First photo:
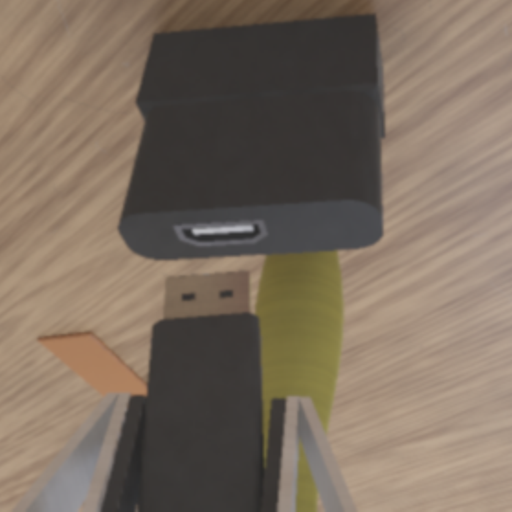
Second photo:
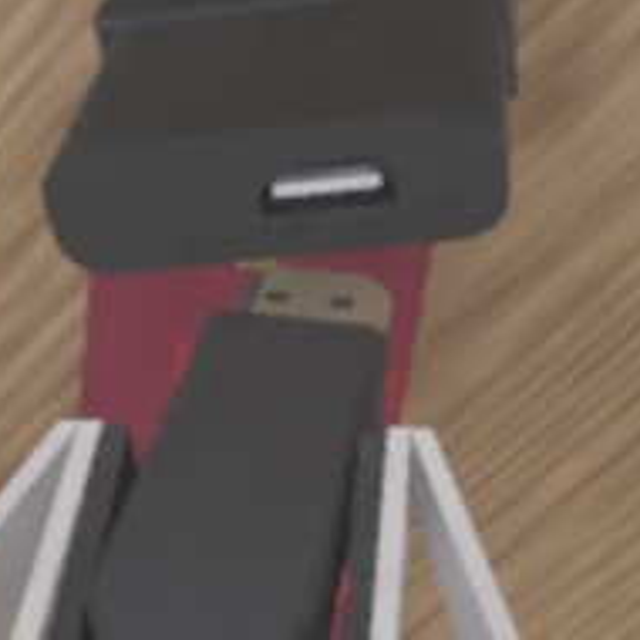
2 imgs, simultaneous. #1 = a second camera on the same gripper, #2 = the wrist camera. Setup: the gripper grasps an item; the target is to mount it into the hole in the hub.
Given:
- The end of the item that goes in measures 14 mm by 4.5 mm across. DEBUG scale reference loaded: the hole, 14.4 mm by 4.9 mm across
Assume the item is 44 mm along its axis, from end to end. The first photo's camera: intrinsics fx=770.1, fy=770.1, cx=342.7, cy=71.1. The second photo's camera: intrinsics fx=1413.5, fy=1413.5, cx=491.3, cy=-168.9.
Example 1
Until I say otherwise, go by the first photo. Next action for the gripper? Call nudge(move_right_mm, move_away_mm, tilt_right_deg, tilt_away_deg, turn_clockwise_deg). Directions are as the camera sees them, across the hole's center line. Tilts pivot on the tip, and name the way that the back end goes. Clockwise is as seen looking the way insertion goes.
nudge(1.2, 3.1, -6, 2, -9)
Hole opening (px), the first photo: (222, 233)
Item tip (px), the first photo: (209, 279)
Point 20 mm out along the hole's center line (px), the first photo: (207, 337)
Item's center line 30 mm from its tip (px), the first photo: (204, 465)
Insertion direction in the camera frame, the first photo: [0.01, -0.71, 0.70]
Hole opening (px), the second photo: (326, 190)
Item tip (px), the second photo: (320, 288)
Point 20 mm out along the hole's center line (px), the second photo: (301, 323)
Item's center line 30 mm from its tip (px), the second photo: (233, 549)
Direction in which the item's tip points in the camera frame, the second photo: [0.12, -0.38, 0.92]
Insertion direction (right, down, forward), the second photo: [0.00, -0.37, 0.93]
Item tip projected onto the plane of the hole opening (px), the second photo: (332, 216)
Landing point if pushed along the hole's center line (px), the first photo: (217, 223)

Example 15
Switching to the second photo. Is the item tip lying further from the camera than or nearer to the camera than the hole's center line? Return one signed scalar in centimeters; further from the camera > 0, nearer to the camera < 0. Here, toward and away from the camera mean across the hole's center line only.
0.31
